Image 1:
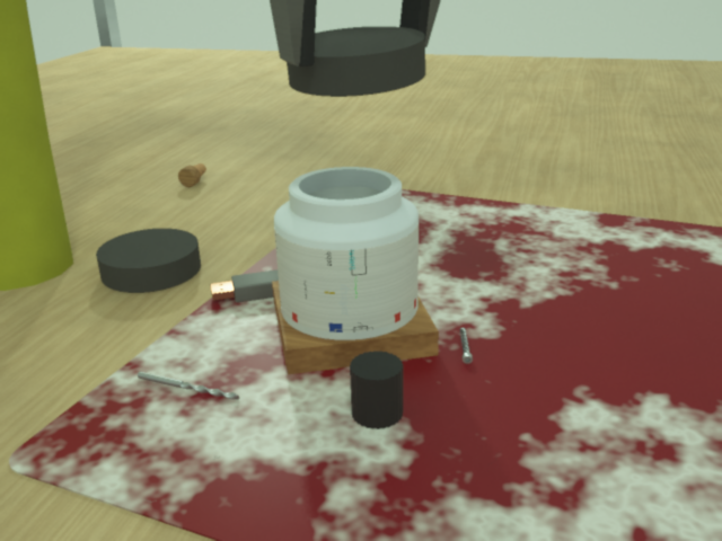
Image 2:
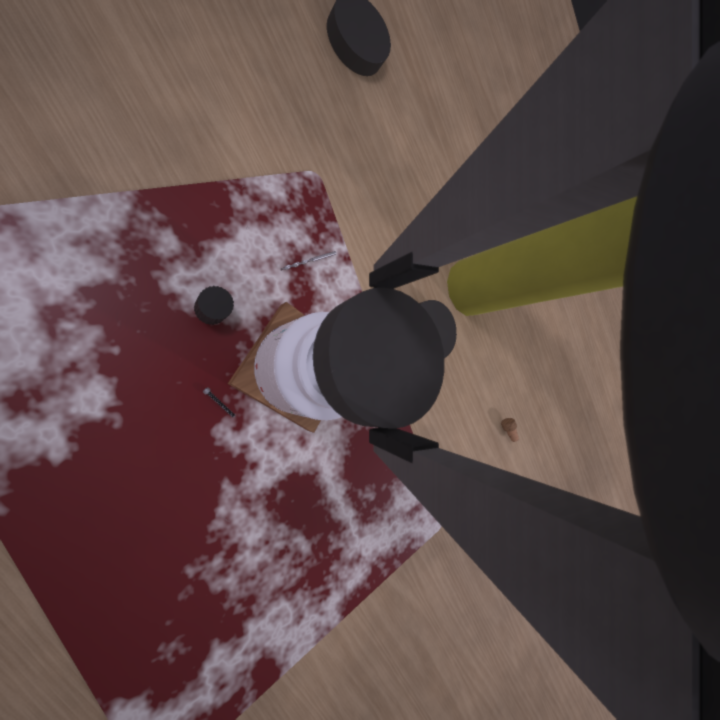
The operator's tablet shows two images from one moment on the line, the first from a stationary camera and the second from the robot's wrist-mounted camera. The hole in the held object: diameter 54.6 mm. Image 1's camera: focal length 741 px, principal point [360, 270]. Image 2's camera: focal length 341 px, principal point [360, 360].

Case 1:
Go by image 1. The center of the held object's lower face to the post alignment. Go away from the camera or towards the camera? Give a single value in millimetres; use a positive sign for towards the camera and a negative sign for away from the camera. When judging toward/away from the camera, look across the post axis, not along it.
-7.2
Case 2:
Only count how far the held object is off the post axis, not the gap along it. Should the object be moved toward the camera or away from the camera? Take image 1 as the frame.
away from the camera
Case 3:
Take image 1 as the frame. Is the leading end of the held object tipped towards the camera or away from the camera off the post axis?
Away
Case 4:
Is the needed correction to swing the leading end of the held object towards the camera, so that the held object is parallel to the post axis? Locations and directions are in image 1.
Yes
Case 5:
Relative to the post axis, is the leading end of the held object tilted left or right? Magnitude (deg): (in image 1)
Right, 3°
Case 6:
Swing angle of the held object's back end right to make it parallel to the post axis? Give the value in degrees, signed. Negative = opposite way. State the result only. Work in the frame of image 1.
3
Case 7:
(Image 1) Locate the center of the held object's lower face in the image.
[357, 77]
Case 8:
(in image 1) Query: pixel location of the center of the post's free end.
[345, 183]
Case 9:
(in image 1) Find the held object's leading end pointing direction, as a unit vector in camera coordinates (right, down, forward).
[0.07, 0.88, 0.48]
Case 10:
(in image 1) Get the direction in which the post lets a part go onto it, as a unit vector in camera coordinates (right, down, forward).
[0.03, 0.90, 0.43]
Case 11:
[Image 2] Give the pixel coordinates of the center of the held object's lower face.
[372, 360]
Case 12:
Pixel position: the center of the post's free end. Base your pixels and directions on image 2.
[340, 364]
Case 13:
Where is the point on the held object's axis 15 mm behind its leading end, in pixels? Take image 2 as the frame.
[392, 356]
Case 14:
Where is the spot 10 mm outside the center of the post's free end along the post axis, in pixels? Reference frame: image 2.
[348, 363]
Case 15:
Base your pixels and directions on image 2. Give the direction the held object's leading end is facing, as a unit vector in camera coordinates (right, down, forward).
[-0.52, 0.12, 0.85]
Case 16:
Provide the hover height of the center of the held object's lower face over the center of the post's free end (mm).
49.9 mm
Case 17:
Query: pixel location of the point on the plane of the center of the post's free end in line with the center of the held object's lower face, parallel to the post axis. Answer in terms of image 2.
[324, 365]
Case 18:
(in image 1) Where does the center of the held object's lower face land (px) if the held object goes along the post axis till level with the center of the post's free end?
[360, 188]
